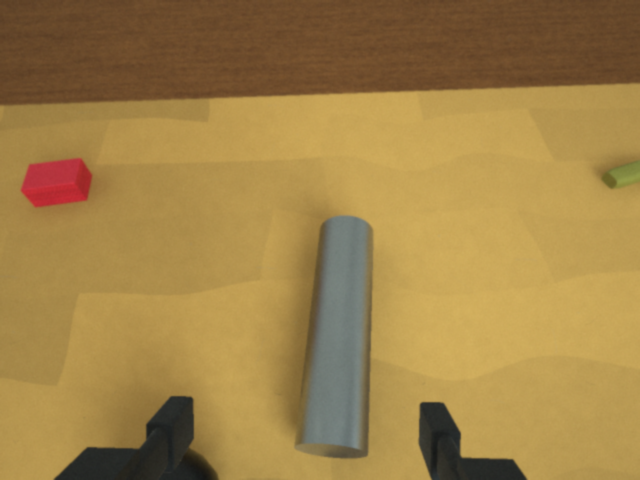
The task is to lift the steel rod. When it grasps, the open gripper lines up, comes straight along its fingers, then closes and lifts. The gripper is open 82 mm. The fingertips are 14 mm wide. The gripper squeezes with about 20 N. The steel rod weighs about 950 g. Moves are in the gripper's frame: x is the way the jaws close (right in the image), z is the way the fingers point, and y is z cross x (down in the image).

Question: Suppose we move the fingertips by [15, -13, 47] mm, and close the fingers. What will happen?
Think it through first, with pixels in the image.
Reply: Open fingertips: [258, 344] and [432, 347]
Their height above the table: 45 mm
Way in: clear.
Between the pads: nothing. They close 8 mm short of it.
Answer: The fingers miss it, and close on air.

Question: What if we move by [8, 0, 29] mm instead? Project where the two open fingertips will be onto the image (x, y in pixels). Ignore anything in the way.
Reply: [235, 385] and [425, 389]

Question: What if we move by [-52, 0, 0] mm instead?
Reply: [56, 414] and [275, 420]

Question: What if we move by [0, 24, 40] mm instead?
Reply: [223, 424] and [400, 428]

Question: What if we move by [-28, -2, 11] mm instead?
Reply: [134, 398] and [342, 403]
